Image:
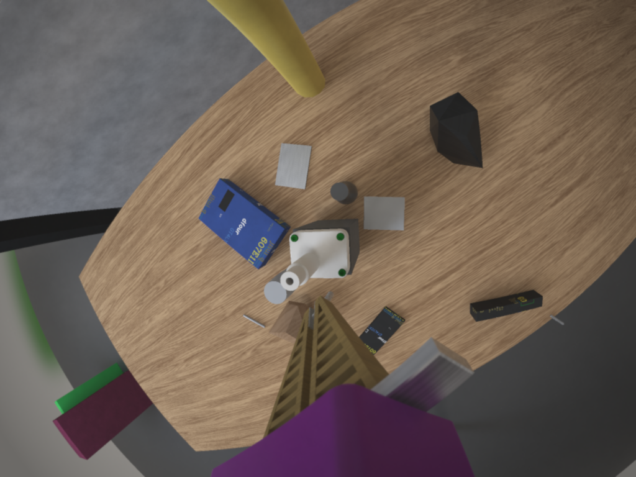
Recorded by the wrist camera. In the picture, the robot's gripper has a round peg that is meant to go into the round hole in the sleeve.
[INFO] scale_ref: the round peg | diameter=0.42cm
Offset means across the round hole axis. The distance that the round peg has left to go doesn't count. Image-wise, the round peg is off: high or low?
Low
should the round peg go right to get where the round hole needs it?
no
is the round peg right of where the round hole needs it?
yes
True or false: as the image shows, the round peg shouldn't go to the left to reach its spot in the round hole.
False
